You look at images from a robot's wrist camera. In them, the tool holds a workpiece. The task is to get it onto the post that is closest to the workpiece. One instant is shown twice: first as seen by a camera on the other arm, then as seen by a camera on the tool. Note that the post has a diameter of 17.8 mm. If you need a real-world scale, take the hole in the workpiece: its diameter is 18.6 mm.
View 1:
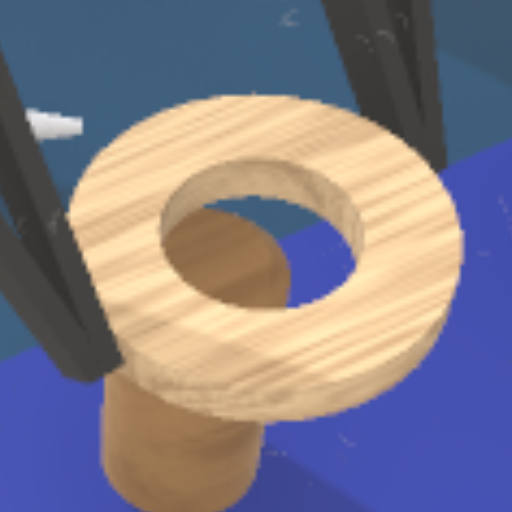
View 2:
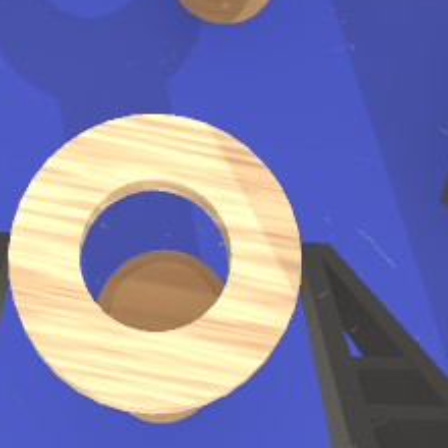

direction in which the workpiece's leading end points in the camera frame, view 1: [0.07, 0.57, 0.82]
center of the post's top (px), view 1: x=200, y=260
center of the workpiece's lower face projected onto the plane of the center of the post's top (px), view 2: x=154, y=268
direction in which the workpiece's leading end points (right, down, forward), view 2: [-0.03, 0.46, 0.89]
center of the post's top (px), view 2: x=164, y=317
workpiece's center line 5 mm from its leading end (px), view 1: x=260, y=233
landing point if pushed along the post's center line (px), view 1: x=253, y=290

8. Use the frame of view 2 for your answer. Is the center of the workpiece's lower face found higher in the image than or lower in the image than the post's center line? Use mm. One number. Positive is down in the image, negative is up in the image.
-6.0

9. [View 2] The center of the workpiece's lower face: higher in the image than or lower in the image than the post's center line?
higher
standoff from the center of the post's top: 3.1 mm
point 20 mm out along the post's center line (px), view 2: x=167, y=282

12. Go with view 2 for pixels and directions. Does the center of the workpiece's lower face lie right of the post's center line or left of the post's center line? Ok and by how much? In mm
left, 1.3 mm

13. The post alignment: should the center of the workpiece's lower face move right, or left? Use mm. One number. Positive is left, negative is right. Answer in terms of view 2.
-1.3
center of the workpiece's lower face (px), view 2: x=154, y=263
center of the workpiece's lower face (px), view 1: x=256, y=268

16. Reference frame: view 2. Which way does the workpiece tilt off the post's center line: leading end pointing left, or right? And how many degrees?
left, 1°

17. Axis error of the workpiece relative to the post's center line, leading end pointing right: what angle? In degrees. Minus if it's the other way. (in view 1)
+1
